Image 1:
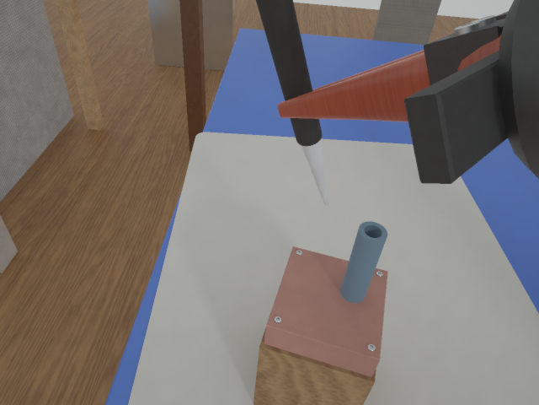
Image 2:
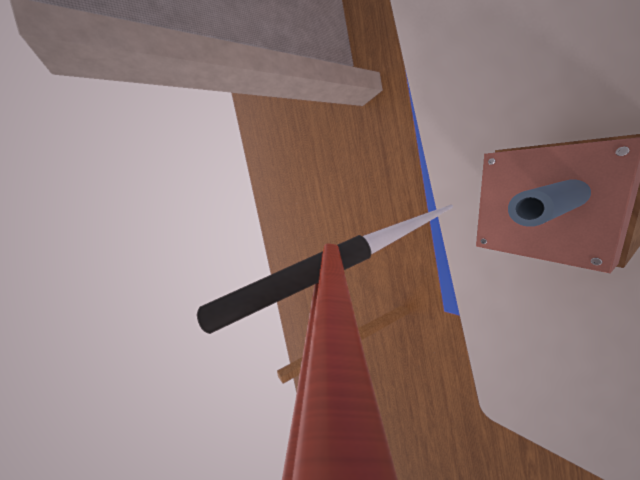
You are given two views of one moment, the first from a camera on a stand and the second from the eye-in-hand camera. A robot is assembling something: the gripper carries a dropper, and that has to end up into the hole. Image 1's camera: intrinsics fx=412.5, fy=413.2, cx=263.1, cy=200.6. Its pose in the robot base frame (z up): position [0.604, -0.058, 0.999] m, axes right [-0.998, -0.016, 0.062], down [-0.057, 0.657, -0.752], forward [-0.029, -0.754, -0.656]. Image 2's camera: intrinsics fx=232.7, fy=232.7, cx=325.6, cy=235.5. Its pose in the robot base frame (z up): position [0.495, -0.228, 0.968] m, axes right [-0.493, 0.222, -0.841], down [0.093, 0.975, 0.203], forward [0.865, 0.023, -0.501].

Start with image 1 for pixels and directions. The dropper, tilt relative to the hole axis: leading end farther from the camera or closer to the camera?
Farther
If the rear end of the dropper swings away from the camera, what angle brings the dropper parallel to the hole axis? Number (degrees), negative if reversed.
16
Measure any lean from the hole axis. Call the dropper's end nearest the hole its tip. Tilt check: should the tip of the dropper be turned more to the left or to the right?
left
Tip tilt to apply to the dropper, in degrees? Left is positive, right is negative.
+14°
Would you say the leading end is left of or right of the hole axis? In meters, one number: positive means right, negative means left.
-0.028
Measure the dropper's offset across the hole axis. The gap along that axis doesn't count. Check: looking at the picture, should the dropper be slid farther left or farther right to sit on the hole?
Farther right
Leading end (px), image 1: (326, 204)
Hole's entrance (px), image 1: (373, 231)
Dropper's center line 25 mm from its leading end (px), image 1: (318, 174)
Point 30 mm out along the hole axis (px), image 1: (387, 188)
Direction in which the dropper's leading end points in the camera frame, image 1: [0.27, 0.60, 0.75]
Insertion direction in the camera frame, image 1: [-0.06, 0.75, 0.66]
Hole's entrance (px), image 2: (529, 208)
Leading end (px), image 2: (451, 206)
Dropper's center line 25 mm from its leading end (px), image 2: (410, 225)
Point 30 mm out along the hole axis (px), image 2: (496, 220)
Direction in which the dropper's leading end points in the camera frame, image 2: [0.90, -0.39, 0.18]
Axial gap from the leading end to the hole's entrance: 0.011 m
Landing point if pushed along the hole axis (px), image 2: (463, 203)
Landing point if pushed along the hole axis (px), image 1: (323, 218)
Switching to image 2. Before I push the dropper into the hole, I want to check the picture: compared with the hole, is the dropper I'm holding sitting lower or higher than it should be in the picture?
higher
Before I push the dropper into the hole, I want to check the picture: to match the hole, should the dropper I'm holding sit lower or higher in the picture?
lower
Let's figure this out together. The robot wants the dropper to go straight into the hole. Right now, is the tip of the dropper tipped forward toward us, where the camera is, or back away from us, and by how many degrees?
Forward toward us, 20 degrees.
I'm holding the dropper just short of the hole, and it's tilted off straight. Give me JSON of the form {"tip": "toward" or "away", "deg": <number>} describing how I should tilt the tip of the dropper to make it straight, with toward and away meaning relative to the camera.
{"tip": "away", "deg": 20}
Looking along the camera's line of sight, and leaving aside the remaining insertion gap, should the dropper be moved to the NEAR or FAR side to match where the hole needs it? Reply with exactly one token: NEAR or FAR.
NEAR
